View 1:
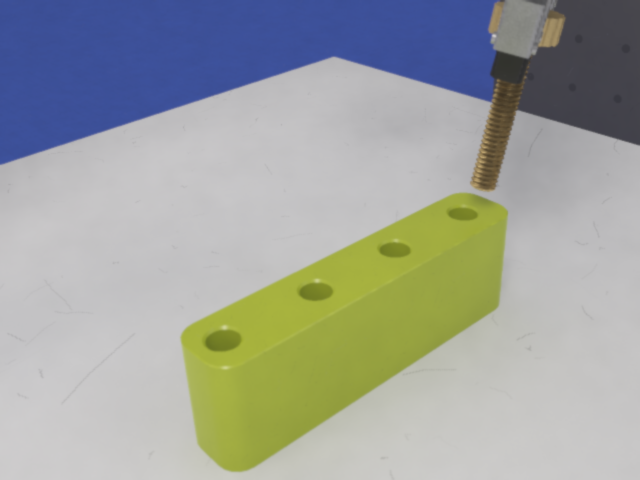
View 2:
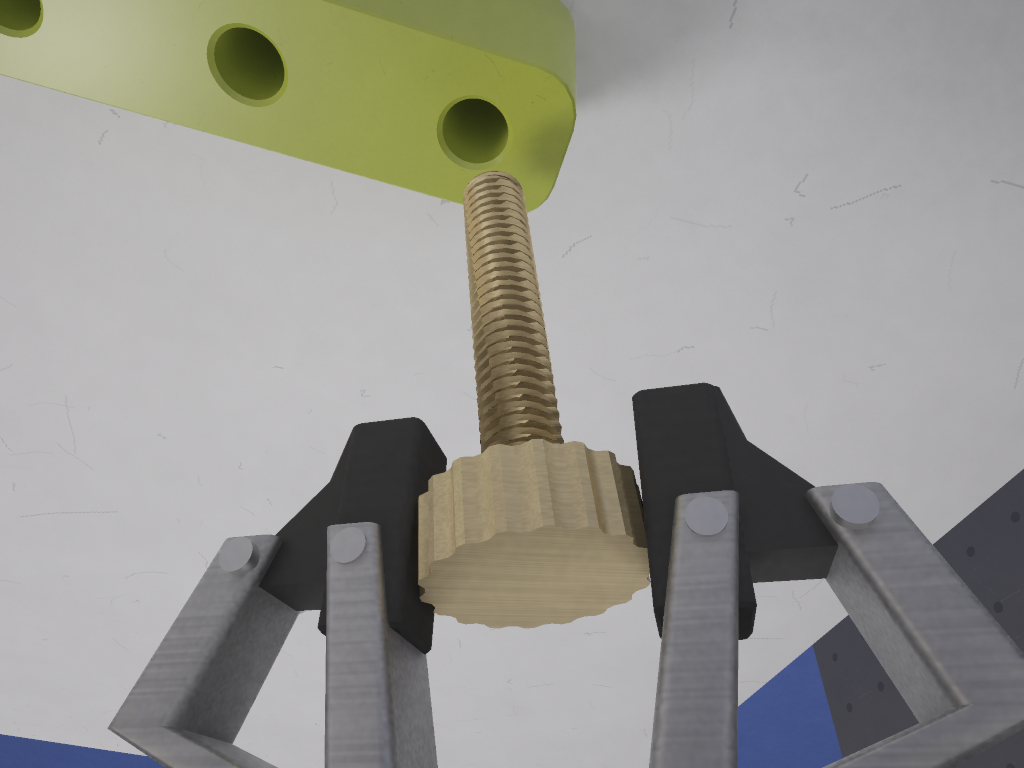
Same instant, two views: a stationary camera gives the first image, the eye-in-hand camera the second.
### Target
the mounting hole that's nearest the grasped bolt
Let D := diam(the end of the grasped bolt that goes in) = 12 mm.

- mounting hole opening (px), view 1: [463, 212]
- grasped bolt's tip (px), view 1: [482, 186]
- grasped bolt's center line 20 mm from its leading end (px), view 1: [493, 145]
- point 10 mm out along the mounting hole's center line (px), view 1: [464, 193]
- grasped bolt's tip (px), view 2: [493, 195]
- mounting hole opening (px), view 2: [474, 134]
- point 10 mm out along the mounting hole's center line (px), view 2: [469, 155]
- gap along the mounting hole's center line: 13 mm
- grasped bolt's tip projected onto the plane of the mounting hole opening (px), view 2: [498, 165]
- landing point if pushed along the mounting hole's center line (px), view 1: [480, 211]
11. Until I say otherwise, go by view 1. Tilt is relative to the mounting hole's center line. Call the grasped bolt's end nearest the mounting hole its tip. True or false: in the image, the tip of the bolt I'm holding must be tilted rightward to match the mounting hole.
True
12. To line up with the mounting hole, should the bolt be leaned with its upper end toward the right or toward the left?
Its upper end should be leaned toward the left.
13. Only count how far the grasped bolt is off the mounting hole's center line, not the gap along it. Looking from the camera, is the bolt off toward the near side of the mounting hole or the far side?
Far side
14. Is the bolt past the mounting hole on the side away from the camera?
Yes
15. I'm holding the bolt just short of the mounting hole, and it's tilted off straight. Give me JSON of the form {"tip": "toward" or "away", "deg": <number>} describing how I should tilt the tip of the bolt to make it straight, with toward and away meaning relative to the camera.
{"tip": "away", "deg": 5}
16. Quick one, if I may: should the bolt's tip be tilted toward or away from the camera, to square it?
Away
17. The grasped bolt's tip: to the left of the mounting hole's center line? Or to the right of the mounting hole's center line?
right
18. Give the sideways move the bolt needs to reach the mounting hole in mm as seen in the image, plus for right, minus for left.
-8 mm
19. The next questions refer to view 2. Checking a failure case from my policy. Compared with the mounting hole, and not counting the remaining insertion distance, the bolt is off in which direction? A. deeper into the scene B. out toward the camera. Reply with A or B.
A
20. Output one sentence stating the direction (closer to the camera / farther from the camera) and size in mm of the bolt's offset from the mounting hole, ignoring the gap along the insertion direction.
The bolt is 5 mm farther from the camera.
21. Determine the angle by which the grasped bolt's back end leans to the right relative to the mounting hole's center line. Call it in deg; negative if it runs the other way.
10
